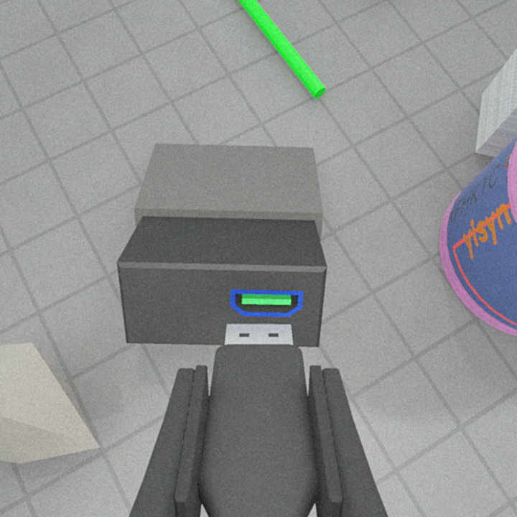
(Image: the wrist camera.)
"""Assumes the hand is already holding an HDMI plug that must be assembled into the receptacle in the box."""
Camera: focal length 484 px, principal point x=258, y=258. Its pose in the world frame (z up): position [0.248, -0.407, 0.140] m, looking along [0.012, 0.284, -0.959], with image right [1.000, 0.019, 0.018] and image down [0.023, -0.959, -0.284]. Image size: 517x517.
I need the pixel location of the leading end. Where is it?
x=258, y=332
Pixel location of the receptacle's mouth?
x=266, y=303
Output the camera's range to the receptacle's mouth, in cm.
11.2 cm
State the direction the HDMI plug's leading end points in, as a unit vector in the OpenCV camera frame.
[0.00, -0.45, 0.89]
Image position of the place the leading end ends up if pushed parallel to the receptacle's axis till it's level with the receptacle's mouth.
x=258, y=317
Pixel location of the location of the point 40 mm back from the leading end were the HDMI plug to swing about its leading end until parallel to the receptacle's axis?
x=259, y=490
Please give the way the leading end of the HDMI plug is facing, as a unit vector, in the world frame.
[0.00, 0.68, -0.73]
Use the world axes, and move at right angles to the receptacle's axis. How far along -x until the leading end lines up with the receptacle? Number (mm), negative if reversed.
-2
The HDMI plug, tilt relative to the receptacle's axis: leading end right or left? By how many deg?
0 degrees
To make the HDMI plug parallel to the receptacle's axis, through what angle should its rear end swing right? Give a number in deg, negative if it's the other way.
0
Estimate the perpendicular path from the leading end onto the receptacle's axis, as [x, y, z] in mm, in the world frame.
[1.6, 2.7, 2.6]
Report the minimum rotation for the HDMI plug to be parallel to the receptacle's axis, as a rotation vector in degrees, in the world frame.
[0, 0, 0]
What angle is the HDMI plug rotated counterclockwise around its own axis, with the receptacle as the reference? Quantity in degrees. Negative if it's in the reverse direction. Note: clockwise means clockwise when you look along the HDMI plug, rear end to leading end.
1
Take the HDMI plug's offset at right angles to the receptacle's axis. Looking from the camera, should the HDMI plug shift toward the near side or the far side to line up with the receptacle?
Near side
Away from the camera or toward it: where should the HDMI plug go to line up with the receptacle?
Toward it
